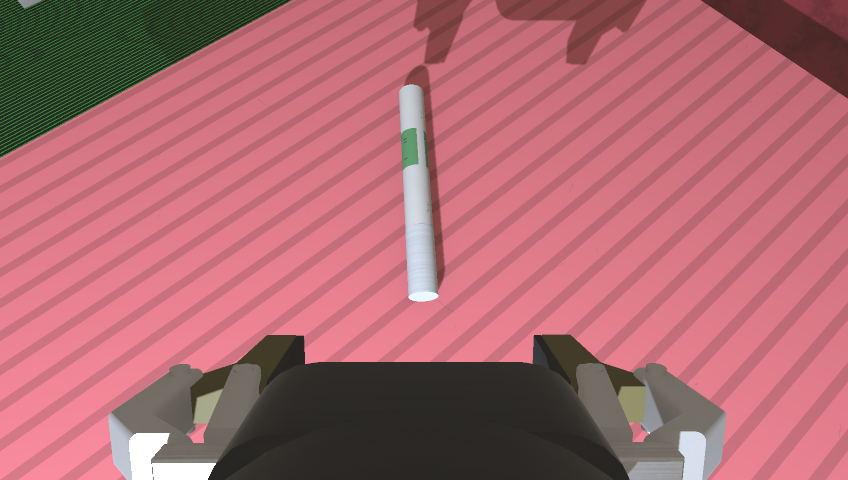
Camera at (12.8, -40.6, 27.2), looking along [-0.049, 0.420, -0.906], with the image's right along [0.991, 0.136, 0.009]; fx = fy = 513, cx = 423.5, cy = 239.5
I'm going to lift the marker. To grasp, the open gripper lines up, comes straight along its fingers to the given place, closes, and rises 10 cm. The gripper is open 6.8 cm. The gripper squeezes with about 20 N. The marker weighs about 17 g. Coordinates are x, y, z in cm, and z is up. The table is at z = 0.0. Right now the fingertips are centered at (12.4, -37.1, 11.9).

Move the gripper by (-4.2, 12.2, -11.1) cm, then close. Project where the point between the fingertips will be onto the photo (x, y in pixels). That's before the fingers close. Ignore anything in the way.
(378, 180)

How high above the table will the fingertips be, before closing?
0.8 cm

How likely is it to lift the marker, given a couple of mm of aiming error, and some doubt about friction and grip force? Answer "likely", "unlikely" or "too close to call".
likely
